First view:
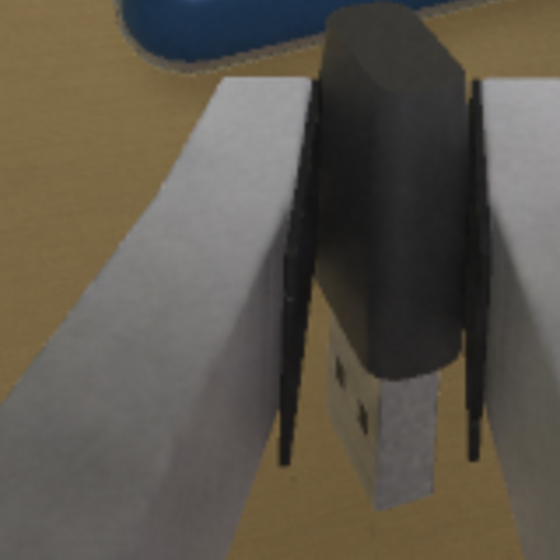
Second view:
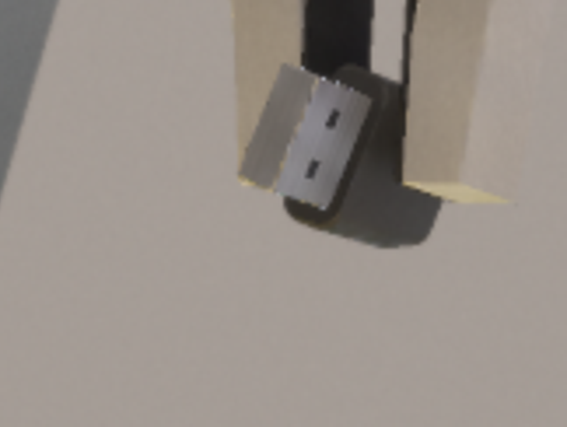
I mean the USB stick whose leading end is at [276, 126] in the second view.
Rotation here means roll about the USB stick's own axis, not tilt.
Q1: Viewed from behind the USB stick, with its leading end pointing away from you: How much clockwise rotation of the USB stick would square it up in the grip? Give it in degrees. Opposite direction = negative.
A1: +21

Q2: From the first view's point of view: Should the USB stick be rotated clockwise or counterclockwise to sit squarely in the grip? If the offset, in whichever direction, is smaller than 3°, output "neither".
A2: clockwise

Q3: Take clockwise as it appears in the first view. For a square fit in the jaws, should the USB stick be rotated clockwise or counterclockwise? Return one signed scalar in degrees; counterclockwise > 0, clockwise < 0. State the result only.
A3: -21
